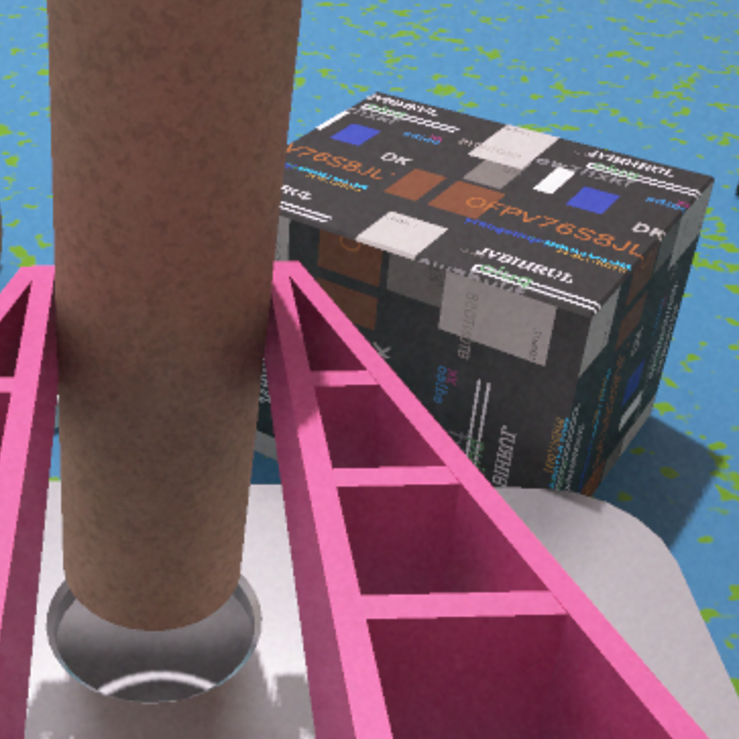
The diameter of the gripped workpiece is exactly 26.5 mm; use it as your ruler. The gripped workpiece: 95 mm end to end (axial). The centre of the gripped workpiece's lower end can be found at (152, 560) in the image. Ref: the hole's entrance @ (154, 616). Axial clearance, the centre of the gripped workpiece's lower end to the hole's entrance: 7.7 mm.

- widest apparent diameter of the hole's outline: 201 px
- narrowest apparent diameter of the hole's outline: 149 px
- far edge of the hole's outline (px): (152, 547)
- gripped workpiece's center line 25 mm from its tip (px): (157, 433)
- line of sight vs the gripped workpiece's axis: 42°
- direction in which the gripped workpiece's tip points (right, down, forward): [-0.05, 0.79, 0.61]
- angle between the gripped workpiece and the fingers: 86°
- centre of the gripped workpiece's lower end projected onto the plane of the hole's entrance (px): (153, 597)
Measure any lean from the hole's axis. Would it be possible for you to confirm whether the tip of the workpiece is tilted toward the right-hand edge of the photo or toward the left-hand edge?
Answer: It is tilted toward the left-hand edge.
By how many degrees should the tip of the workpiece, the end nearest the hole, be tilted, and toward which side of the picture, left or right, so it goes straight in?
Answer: 3° to the right
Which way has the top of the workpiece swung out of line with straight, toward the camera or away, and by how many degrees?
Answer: Toward the camera, 4°
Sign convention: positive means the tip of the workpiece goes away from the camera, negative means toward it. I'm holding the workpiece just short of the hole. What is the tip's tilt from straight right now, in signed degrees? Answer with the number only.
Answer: 4
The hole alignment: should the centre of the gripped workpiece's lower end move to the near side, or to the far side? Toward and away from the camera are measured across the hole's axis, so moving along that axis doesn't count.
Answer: near side
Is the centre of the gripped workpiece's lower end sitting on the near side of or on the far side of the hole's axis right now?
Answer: far side
